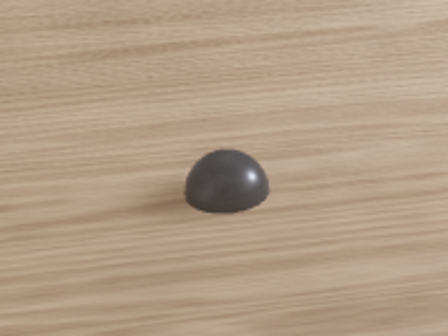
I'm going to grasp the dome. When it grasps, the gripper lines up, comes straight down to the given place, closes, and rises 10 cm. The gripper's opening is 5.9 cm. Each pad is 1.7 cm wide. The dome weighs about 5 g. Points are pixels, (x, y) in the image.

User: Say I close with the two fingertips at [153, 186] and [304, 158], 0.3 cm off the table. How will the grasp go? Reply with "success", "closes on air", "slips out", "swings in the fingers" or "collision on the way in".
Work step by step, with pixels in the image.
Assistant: Way in: clear.
The fingers overlap it by 1.3 cm from their tips.
Width at the pads: 3.0 cm
Once gripped, the pads press on it about 15° from head-on.
Weight: about 5 g
Center of mass: [226, 177], 0.7 cm horizontally from the middle of where it's gripped
The pads can hold that.
Answer: success
